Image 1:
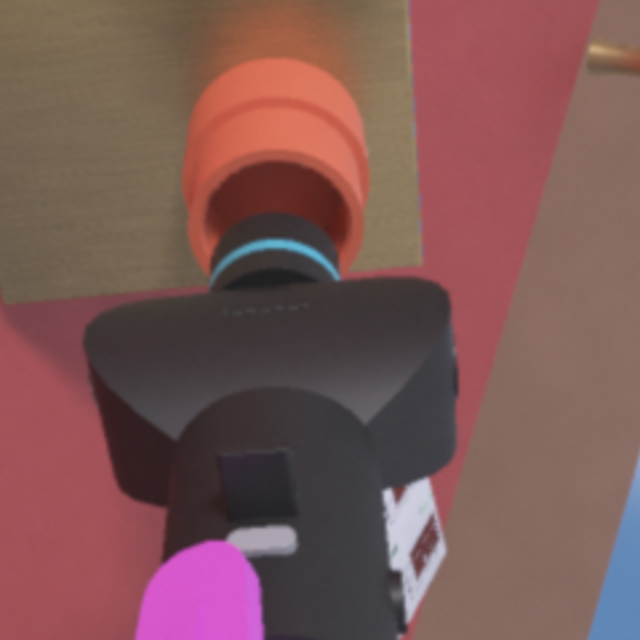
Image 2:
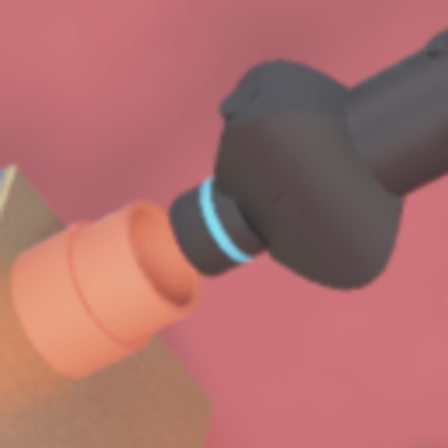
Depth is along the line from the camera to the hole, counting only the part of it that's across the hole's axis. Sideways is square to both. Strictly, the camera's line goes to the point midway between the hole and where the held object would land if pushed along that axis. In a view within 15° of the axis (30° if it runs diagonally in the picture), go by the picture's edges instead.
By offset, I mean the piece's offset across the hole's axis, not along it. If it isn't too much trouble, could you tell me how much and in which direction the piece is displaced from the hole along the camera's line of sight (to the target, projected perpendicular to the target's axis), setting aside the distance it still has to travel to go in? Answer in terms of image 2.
2.5 mm away from the camera
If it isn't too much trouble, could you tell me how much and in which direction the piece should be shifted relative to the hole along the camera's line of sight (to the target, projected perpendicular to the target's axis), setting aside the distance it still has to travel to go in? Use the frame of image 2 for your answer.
2.5 mm toward the camera
